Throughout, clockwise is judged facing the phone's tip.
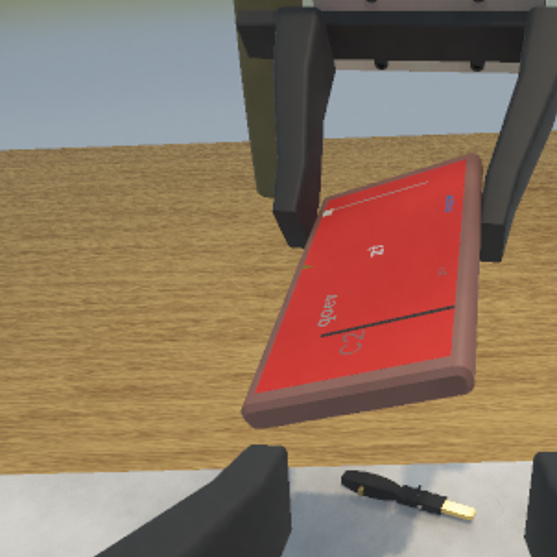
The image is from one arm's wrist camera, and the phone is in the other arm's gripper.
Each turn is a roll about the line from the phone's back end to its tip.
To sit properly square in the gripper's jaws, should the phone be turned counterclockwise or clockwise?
Clockwise
